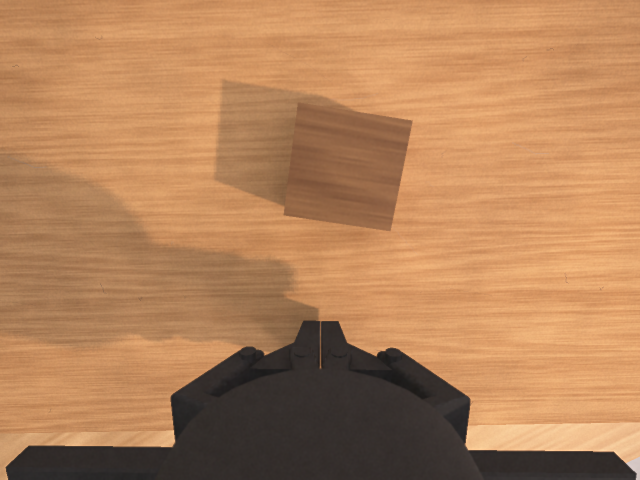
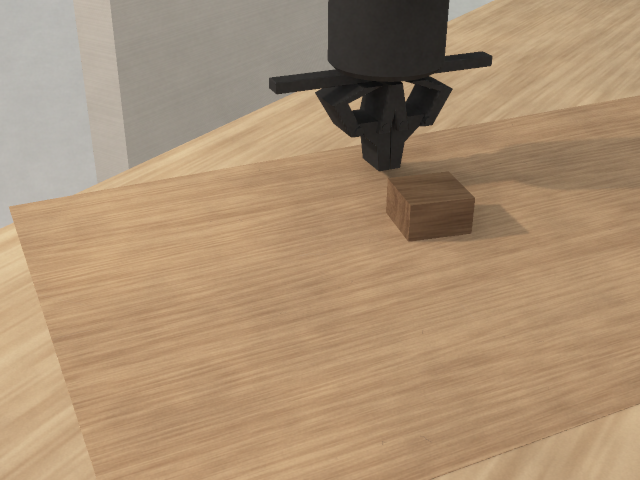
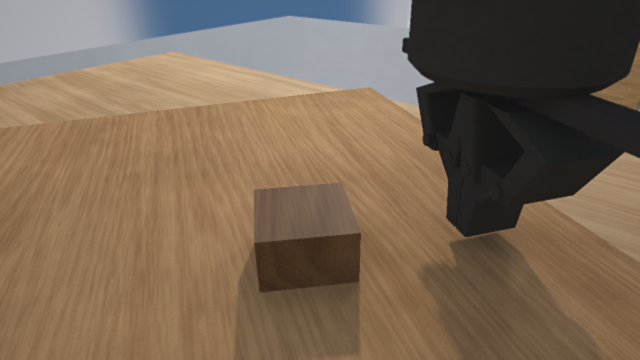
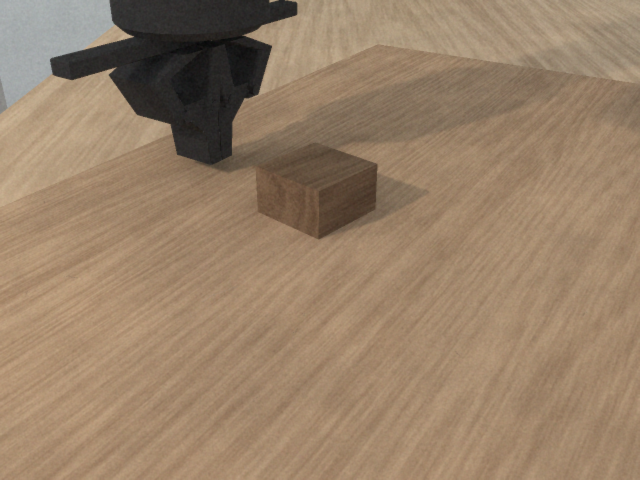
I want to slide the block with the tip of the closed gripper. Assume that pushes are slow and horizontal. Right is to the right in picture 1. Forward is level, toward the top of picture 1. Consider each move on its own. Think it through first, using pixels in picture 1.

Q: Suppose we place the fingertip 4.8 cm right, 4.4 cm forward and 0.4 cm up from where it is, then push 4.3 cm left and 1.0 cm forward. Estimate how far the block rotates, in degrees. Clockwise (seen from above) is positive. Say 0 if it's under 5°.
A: Center of mass: (343, 169)
Path: (469, 229) to (336, 199)
Looking along the push, its line passes 0.9 cm left of the center of mass.
Pushing on the left turns it clockwise.
Answer: 29

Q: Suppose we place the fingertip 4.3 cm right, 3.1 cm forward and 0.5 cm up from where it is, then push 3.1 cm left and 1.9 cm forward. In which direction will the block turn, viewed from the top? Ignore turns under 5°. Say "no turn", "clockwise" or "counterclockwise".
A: Center of mass: (343, 169)
Path: (452, 267) to (357, 209)
Looking along the push, its line passes 0.8 cm left of the center of mass.
Pushing on the left turns it clockwise.
Answer: clockwise
